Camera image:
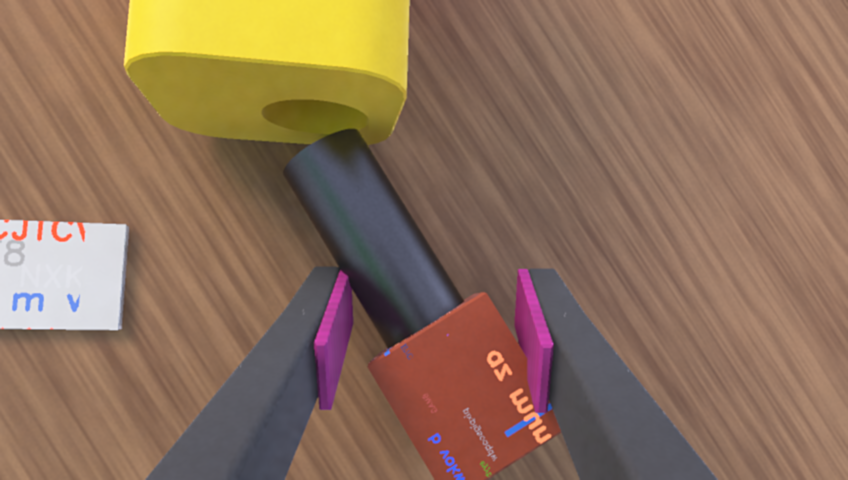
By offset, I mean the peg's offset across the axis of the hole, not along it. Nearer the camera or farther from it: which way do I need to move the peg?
Nearer the camera.
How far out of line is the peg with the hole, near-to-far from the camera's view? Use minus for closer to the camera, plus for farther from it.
+5.3 mm
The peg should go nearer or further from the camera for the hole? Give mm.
Nearer, 5.3 mm.
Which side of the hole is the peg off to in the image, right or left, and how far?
Right, 1.6 mm
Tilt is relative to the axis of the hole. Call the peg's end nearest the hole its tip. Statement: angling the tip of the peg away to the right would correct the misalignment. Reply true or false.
true
